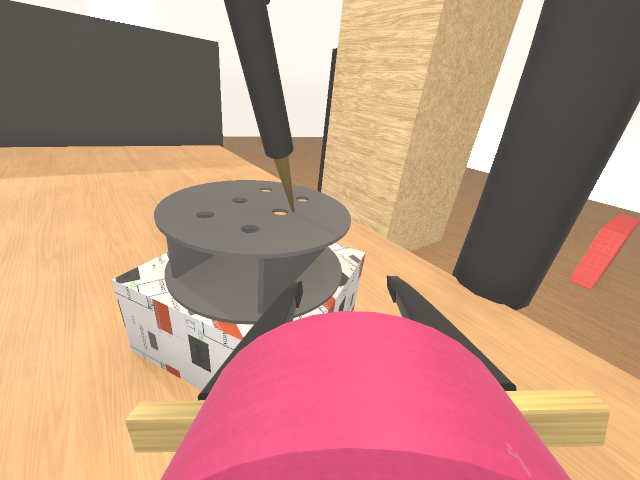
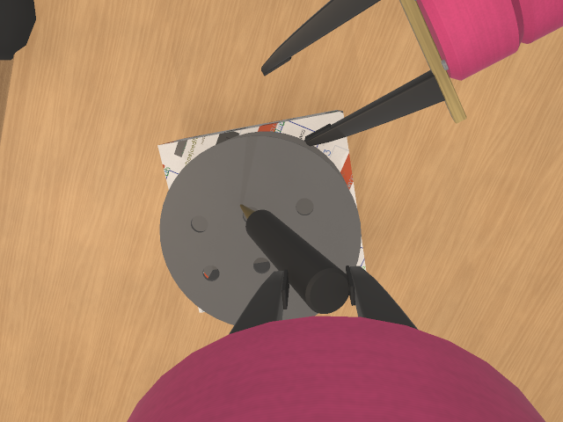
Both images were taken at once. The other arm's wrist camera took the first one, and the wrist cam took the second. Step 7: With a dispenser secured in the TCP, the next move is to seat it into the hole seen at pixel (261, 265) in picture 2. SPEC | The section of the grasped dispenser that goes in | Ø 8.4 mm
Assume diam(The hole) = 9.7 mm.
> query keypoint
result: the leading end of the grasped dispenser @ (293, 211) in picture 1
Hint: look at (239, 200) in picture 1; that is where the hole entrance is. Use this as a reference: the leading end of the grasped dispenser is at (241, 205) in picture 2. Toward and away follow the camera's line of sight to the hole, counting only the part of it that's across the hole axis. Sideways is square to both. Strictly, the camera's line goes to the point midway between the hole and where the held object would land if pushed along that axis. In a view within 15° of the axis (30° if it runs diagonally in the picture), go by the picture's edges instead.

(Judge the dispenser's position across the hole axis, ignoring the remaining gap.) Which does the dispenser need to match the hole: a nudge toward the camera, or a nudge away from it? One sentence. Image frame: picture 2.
It needs a nudge away from the camera.
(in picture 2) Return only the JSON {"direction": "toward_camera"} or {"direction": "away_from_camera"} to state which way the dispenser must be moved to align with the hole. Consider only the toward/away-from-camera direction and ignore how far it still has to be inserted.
{"direction": "away_from_camera"}
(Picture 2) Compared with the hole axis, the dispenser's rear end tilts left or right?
Right
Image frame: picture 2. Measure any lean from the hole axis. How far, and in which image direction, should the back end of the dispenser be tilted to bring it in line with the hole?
20° to the left
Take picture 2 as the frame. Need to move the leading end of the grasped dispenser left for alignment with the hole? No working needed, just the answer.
No
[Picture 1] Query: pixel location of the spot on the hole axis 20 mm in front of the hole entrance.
(239, 168)
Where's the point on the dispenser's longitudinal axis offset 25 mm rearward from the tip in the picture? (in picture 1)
(285, 175)
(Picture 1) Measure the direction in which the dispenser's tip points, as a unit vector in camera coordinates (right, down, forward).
[0.11, 0.70, 0.71]
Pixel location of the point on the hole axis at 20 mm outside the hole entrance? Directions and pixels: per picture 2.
(257, 280)
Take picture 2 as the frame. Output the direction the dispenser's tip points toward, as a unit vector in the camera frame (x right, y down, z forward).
[-0.32, -0.24, 0.92]
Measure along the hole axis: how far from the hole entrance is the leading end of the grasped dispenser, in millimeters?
0.5 mm
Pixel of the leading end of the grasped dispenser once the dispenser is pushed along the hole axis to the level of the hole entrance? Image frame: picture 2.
(241, 205)
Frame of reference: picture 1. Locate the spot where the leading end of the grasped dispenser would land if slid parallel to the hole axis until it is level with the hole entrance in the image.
(293, 212)
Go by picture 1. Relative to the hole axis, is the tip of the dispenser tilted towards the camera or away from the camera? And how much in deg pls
16° away
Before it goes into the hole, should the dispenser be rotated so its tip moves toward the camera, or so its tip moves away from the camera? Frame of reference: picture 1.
It should be rotated so its tip moves toward the camera.
